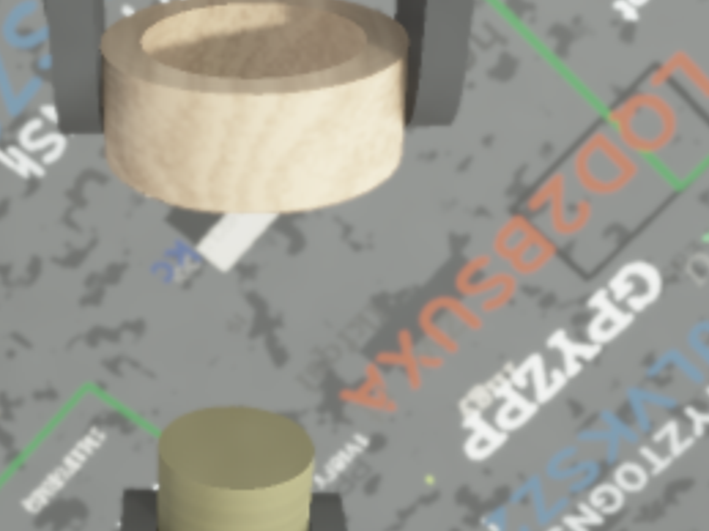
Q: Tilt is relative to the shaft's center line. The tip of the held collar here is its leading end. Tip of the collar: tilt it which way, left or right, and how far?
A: 2.0° to the left
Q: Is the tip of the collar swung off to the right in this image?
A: Yes.
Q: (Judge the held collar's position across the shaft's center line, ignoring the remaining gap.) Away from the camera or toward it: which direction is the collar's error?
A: Away from the camera.
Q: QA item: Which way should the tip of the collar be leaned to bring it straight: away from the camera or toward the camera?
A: The tip should be leaned 2.9° toward the camera.
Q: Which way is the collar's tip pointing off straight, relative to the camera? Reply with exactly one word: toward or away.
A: away
